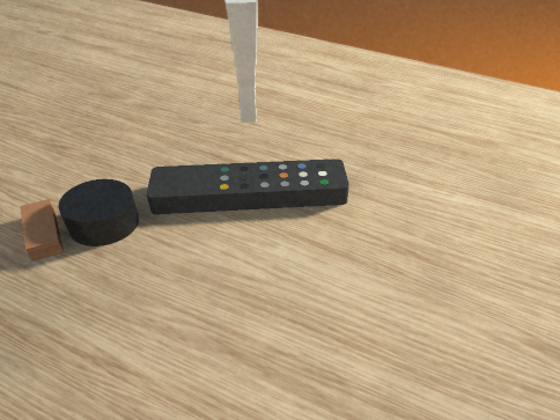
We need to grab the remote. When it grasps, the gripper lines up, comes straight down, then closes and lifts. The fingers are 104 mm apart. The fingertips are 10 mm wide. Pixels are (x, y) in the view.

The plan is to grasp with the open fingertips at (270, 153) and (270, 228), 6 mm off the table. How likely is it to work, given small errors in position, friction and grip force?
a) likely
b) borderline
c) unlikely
a
